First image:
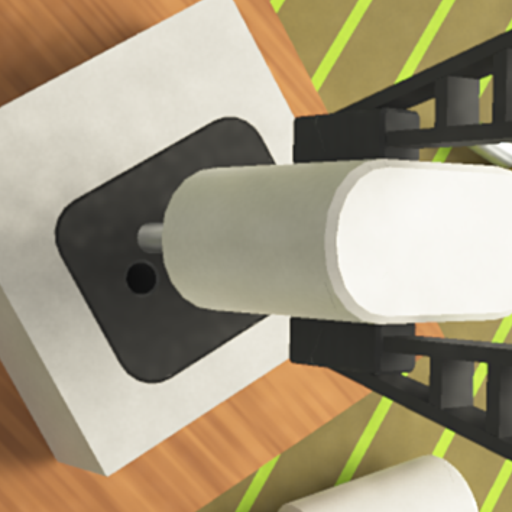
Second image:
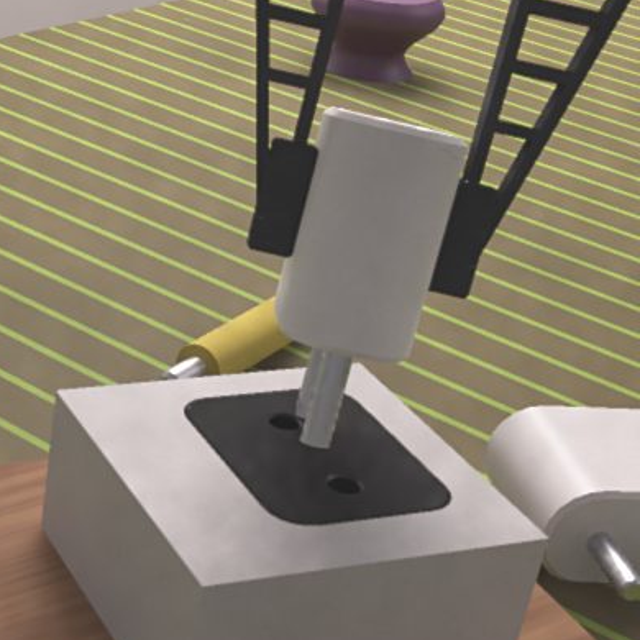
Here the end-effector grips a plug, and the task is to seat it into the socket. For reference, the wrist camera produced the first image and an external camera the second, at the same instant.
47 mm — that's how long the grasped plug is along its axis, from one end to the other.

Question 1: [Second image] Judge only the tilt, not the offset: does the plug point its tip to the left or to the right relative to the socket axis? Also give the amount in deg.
3° left

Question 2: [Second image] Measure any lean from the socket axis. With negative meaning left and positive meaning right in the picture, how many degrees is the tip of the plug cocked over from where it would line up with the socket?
-3°

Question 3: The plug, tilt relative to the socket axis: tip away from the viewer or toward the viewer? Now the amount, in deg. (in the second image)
17° toward

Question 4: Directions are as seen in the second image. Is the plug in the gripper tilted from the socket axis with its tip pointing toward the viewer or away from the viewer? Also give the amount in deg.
17° toward

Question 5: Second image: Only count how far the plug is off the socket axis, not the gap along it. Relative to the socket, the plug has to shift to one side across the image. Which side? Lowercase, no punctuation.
right

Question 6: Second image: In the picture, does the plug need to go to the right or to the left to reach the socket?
It needs to go to the right.

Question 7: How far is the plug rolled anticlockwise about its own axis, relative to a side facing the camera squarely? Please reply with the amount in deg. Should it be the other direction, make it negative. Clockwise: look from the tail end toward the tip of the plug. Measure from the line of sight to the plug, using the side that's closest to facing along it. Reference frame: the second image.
+6

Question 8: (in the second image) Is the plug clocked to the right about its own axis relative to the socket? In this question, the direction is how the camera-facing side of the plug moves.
no

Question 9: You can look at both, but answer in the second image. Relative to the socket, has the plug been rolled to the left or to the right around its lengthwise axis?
left
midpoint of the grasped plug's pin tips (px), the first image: [198, 238]
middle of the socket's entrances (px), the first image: [192, 247]
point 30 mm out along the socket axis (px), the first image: [281, 231]
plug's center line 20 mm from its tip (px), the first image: [291, 240]
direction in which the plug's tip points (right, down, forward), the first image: [-0.57, -0.02, 0.82]
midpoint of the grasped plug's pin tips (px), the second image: [310, 432]
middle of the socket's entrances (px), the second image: [313, 451]
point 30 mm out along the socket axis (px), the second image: [351, 269]
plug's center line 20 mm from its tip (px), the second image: [345, 303]
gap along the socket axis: 3.3 mm
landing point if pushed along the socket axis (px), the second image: [306, 451]
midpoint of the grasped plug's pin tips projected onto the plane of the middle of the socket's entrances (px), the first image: [189, 240]

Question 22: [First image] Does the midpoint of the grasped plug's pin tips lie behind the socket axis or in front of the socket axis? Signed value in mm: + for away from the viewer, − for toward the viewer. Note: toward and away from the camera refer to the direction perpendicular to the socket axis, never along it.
-0.2
